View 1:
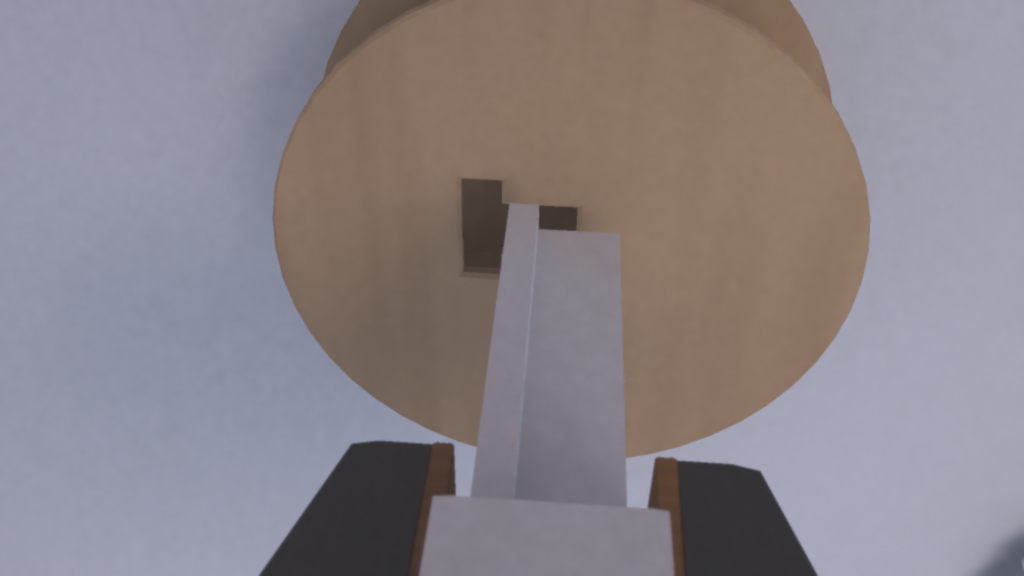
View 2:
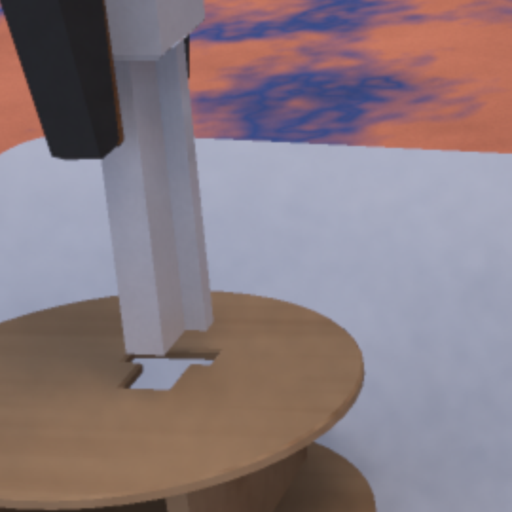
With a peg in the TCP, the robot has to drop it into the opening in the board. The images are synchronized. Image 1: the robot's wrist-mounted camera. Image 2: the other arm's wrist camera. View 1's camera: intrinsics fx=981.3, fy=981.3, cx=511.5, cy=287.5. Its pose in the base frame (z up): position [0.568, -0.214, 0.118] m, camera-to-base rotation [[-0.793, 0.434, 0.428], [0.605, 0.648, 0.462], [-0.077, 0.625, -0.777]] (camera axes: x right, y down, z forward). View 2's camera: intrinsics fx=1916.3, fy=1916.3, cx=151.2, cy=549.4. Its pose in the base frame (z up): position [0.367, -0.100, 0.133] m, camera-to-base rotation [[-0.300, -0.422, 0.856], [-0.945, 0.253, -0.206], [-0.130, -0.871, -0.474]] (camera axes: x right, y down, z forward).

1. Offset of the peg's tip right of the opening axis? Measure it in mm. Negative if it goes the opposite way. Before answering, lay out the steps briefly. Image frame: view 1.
Leading end at x=563, y=251, opening at x=518, y=232
Gap along the axis ≈ 7.2 mm
Pushed straight in, it lands at x=565, y=214
Its miss has a component of 45.0 px right
Scale that way ≈ 8.64 px/mm
Offset = 45.0 / 8.64 = 5.2 mm
Answer: 5.2
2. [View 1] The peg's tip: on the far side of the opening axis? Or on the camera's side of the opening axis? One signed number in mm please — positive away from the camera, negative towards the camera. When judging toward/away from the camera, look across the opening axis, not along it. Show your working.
View 1: leading end at x=563, y=251, opening at x=518, y=232
View 2: leading end at x=159, y=337, opening at x=160, y=367
Let g be the gap along the axis, d the offset away from view 1's camera, and s the offset to the right in view 1
s ≈ 5.2 mm
In view 1 it looks 1.5 mm out along the axis: 0.58 g + 0.81 d - 0.03 s = 1.5
In view 2 it looks 4.2 mm out along the axis: 0.92 g + 0.17 d - 0.35 s = 4.2
Solving: g = 7.1 mm, d = -3.0 mm
Answer: -3.0
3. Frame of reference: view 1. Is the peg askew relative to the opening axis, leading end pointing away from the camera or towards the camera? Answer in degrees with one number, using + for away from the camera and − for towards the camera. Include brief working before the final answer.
Leading end at x=563, y=251
30 mm back along its center line: x=552, y=457
If it were straight, that would be at x=550, y=461
The difference has a component of 4.9 px towards the camera
At about 7.88 px/mm, that's 4.9 / 7.88 = 0.6 mm
Its tail end leans asin(0.6 / 30) = 1° that way, so its leading end points away from the camera
Answer: 1
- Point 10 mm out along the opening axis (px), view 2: x=151, y=303
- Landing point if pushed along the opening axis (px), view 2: x=166, y=383
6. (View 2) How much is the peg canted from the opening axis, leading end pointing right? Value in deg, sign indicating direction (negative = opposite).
-1
